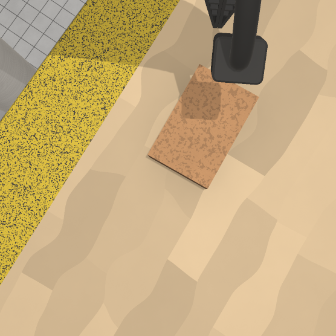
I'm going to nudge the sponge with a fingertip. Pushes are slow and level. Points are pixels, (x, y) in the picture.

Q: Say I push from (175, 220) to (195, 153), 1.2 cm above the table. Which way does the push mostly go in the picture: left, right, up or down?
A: up

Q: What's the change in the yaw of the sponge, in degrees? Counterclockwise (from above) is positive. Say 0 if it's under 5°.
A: 0
